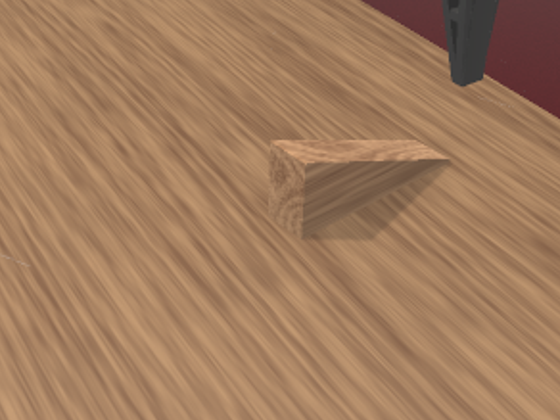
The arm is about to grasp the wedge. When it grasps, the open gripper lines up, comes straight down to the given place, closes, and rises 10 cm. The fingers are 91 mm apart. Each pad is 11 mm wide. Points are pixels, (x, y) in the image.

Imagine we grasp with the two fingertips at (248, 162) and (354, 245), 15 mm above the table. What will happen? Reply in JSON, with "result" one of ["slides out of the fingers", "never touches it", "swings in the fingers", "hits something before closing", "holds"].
{"result": "holds"}
